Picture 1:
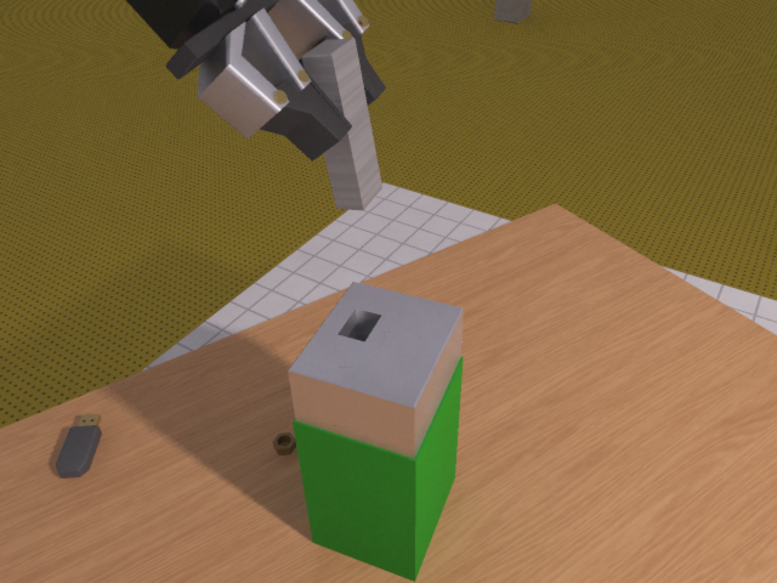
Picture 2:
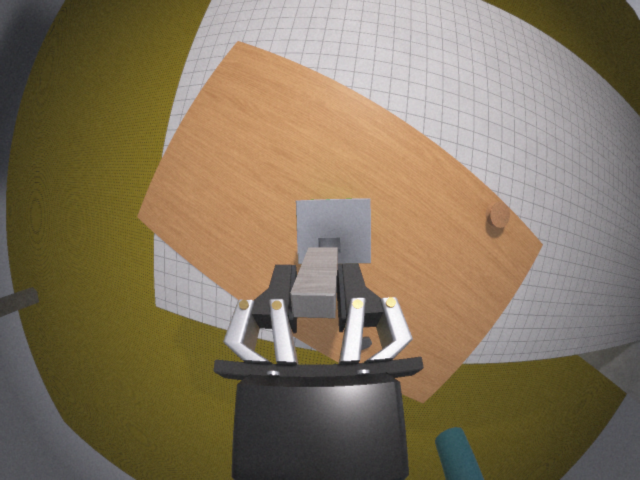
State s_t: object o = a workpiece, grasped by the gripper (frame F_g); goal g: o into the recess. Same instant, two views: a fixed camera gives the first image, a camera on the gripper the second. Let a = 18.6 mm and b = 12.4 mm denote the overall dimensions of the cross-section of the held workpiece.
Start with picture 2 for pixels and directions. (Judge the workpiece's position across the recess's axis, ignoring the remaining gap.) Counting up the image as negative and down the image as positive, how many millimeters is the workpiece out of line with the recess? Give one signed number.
-3.6 mm

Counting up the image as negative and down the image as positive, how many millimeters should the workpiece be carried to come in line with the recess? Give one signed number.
+3.6 mm

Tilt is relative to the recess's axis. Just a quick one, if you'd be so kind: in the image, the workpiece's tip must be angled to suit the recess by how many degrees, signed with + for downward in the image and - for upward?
+8°
